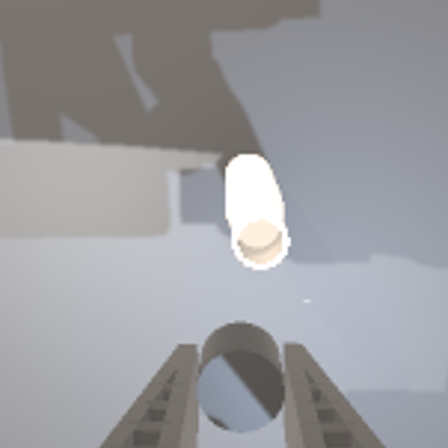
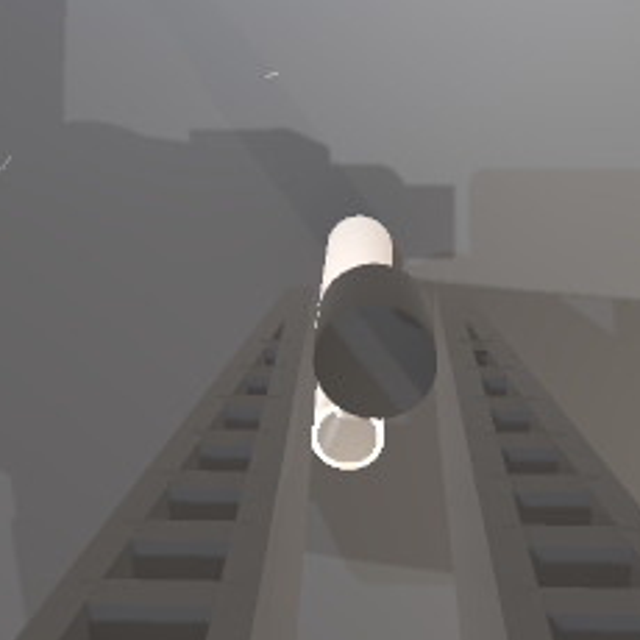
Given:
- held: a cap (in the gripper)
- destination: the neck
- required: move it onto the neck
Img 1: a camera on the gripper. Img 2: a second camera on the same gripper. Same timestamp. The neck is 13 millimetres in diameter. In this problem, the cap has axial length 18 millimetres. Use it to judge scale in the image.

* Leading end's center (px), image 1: (240, 359)
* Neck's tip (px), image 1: (260, 242)
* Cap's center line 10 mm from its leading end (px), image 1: (240, 376)
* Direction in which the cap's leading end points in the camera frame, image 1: [0.08, -0.23, 0.97]
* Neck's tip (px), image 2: (347, 436)
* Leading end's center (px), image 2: (374, 316)
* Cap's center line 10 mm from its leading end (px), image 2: (374, 340)
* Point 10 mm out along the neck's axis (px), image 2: (345, 465)
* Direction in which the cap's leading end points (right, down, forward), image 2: [0.08, -0.23, 0.97]
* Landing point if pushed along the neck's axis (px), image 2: (375, 298)
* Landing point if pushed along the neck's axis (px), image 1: (239, 347)

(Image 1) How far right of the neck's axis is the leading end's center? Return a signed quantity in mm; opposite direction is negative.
-7.5

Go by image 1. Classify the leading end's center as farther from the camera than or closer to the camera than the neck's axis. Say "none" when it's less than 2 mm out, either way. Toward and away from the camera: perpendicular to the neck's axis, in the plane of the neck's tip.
Farther

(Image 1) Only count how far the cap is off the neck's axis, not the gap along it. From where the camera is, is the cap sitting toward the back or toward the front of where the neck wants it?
back

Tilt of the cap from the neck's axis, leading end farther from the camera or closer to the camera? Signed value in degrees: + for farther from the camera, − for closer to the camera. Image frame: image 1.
0

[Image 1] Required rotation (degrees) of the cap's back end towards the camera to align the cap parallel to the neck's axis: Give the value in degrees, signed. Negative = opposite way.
0
